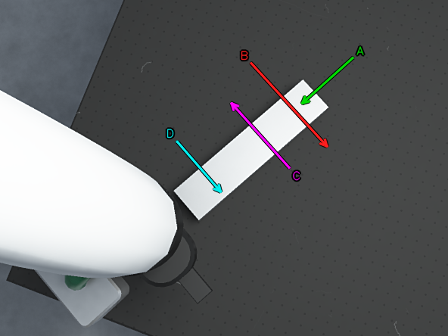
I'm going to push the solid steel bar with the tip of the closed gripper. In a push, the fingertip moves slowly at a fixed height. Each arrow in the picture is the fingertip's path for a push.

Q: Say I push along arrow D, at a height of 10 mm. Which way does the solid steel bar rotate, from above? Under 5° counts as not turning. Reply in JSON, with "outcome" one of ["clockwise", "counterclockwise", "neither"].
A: {"outcome": "counterclockwise"}
